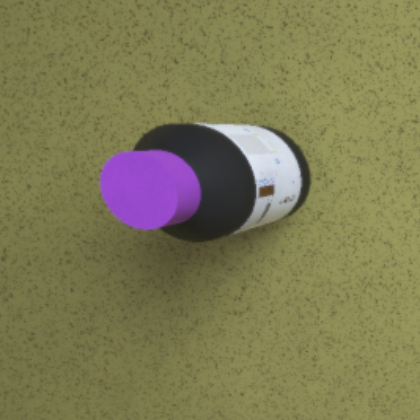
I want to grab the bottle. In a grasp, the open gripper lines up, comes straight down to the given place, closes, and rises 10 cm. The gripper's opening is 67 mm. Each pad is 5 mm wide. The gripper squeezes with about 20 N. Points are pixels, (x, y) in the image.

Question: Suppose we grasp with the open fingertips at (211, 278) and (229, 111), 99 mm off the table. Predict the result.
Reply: The fingers miss it, and close on air.
